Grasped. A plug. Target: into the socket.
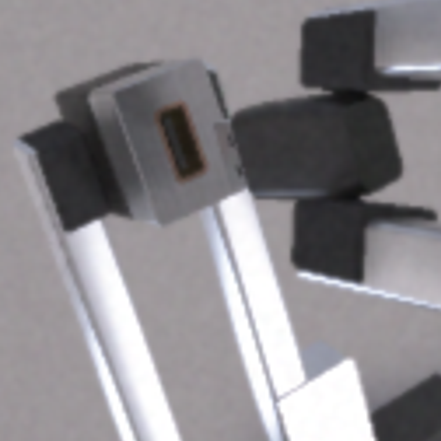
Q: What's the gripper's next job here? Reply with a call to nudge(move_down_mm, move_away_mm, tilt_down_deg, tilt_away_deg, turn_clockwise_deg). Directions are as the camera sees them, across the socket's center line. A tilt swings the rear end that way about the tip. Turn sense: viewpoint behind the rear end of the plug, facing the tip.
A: nudge(-1.3, -5.5, 3, 1, -5)

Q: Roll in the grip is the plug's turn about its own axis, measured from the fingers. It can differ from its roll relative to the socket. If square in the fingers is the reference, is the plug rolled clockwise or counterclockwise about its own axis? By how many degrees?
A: 18° counterclockwise

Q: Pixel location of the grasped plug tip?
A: [232, 152]

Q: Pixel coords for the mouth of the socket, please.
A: [181, 142]

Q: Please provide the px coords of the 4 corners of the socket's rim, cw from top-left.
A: [157, 114], [182, 104], [205, 169], [180, 179]

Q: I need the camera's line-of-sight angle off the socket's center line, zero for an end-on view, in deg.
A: 23

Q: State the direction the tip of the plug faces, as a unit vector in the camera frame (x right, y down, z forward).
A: [-0.44, 0.02, 0.90]

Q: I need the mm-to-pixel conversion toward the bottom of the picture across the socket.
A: 5.6

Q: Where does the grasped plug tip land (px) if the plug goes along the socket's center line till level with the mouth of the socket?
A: [209, 151]
